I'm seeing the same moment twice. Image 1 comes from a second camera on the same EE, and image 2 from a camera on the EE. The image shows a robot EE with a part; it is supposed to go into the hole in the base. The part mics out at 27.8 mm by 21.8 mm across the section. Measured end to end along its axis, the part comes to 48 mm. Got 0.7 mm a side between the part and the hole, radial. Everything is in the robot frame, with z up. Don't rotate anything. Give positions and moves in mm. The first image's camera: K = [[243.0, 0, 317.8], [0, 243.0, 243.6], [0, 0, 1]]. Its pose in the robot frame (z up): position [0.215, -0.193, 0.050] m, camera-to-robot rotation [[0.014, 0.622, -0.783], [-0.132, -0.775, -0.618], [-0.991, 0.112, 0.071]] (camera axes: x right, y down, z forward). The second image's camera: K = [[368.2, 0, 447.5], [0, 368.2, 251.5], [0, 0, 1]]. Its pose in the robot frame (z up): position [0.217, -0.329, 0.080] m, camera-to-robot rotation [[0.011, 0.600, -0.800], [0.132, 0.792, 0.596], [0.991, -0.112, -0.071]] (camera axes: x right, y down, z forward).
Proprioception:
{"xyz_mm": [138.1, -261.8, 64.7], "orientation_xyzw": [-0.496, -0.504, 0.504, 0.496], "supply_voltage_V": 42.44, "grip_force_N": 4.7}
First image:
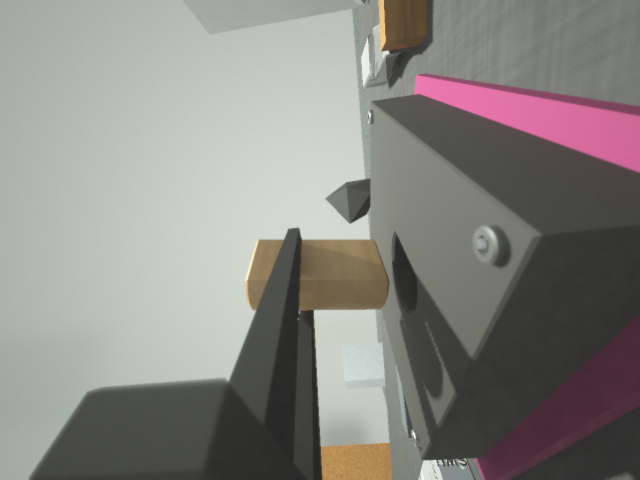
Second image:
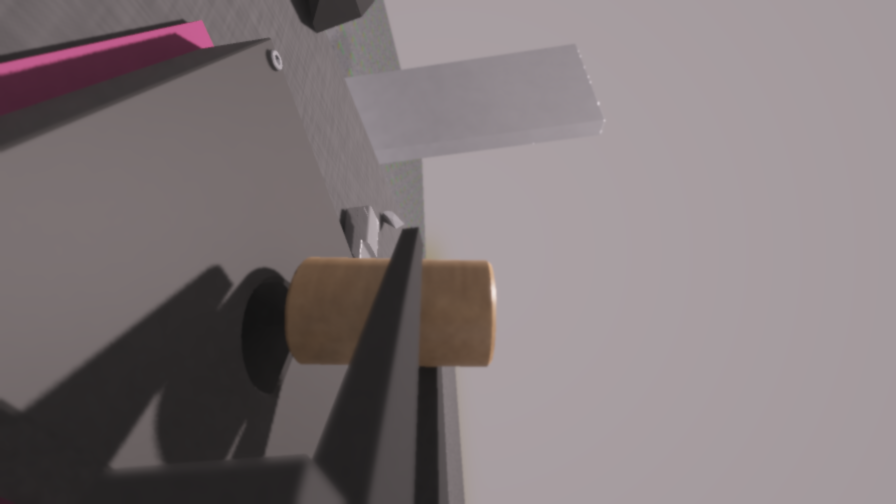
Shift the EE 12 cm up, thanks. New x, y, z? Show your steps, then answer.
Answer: Now at [138.1, -261.8, 64.7]
Move by [0.0, 0.0, 120.0]
x: 138.1 + 0.0 = 138.1
y: -261.8 + 0.0 = -261.8
z: 64.7 + 120.0 = 184.7
Final answer: [138.1, -261.8, 184.7]
